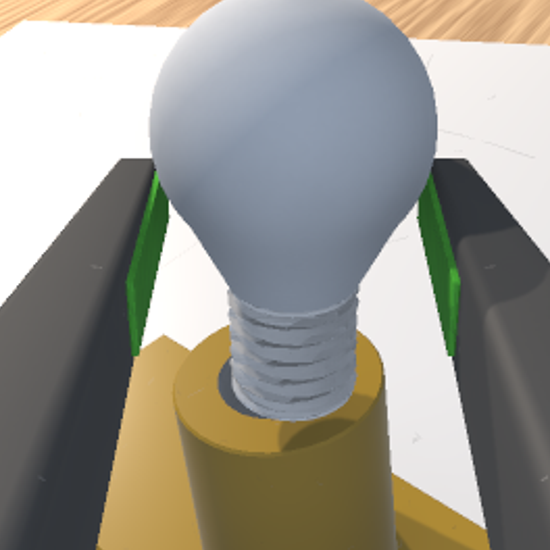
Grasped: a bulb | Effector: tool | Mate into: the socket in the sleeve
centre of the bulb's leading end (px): [293, 383]
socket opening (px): [277, 375]
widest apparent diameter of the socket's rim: 122 px
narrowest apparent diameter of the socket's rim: 81 px
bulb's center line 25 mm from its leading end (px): [293, 218]
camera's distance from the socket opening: 15.2 cm
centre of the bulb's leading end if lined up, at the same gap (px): [273, 344]
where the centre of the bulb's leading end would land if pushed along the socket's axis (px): [297, 415]
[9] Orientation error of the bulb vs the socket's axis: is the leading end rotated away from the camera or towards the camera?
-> towards
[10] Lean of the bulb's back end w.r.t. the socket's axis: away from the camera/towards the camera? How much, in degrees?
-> 3.0° away
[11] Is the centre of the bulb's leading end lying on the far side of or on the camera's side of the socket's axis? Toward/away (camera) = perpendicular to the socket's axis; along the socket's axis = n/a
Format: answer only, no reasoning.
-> camera's side
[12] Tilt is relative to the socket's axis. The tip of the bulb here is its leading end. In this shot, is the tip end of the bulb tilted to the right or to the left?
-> It's tilted to the left.
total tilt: 6.5°
